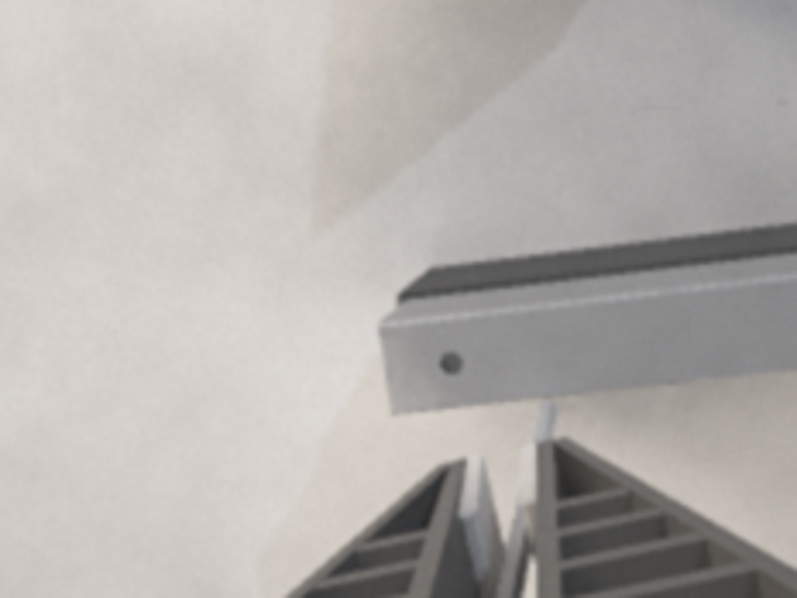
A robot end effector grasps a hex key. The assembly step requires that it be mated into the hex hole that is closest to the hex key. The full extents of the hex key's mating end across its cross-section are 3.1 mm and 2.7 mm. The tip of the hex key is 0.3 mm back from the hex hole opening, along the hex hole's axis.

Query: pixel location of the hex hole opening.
x=451, y=363
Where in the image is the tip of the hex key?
x=548, y=409
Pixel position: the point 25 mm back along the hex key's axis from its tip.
x=535, y=473
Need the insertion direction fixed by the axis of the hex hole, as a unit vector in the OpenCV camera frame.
[0.08, -0.18, 0.98]
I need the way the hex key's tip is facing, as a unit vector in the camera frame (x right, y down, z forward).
[0.09, -0.27, 0.96]
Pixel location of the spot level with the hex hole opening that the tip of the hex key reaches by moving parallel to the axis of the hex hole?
x=548, y=408
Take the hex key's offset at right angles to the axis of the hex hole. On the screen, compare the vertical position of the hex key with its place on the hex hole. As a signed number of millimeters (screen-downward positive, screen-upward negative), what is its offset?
+7 mm
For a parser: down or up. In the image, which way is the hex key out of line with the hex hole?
down
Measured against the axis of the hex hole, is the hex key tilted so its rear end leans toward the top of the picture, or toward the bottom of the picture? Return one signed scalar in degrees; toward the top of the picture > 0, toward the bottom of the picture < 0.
-5
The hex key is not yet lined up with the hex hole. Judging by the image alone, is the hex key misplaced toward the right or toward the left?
Toward the right
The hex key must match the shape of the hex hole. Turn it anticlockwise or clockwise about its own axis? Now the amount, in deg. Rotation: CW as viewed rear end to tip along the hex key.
Can't tell exactly from this view: probably between 10° clockwise and 28° anticlockwise. A closer look or another angle would help.
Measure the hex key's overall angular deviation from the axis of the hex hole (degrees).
5
